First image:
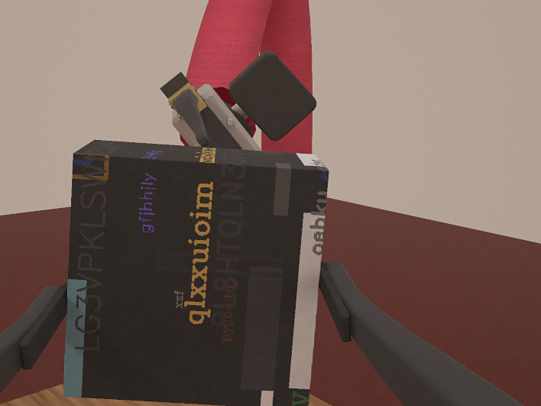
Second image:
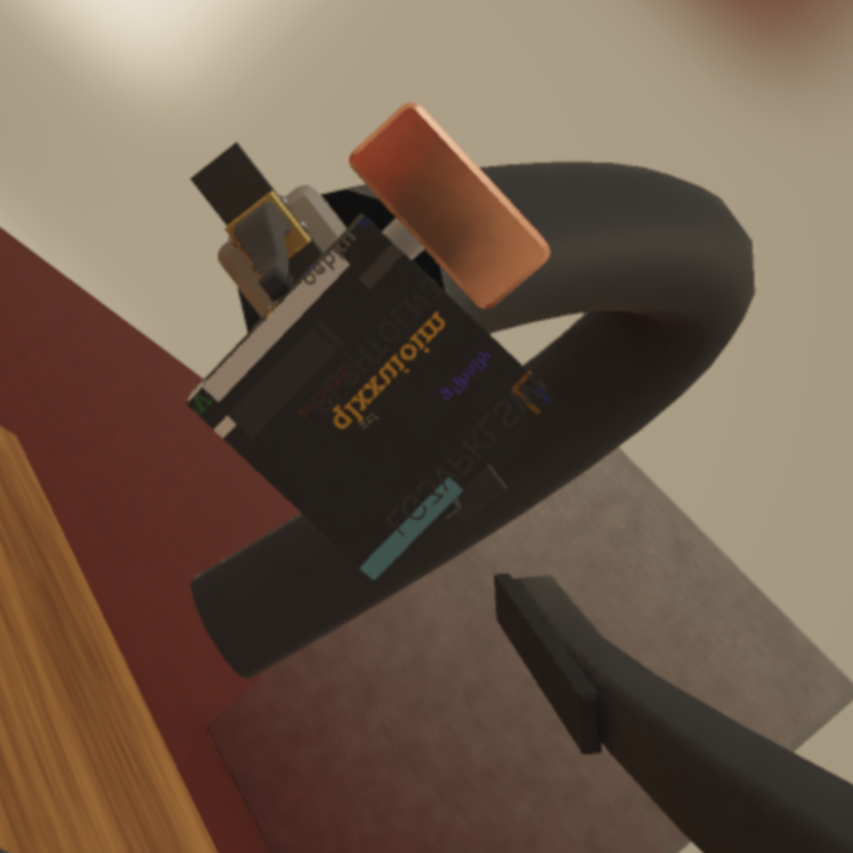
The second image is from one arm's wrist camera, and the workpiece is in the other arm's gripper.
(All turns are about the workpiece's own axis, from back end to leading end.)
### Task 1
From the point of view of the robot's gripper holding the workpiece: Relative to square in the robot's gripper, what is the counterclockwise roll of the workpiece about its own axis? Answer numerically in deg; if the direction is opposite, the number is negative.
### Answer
-9

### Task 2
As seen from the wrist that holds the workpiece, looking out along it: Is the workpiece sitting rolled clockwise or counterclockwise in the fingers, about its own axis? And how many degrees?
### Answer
Clockwise, 9°

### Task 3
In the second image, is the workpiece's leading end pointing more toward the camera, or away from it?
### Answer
Toward

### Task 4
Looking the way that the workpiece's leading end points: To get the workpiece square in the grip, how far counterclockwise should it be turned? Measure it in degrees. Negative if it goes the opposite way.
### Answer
9
